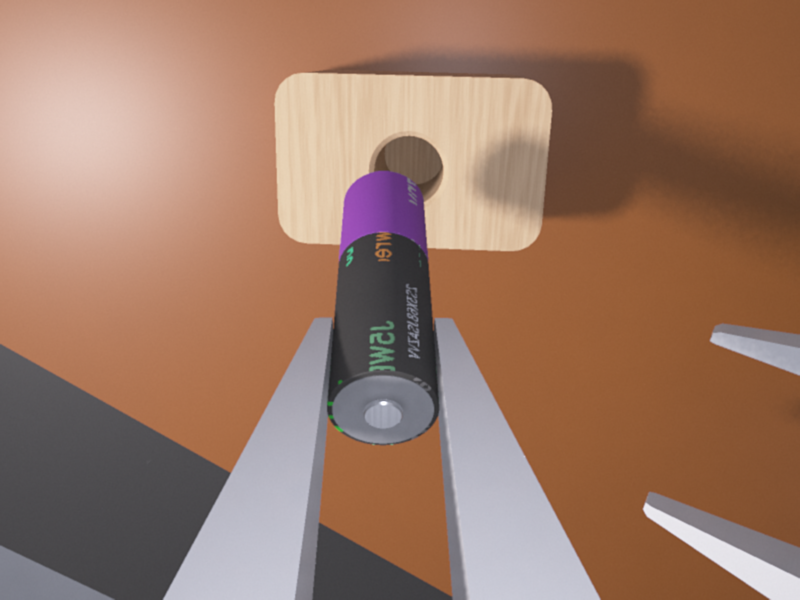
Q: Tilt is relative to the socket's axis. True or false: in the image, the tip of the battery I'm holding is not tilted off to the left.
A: False
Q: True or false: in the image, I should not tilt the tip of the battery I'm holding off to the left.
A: True
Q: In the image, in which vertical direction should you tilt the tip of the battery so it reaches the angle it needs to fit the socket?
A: Down
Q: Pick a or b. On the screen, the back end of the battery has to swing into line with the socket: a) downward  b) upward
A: b
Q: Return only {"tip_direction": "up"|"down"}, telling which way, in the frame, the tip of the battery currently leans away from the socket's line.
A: {"tip_direction": "up"}
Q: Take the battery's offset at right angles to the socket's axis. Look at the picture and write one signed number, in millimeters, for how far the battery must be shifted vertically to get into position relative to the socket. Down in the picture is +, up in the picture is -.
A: -2.4 mm
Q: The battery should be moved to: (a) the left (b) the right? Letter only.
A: b
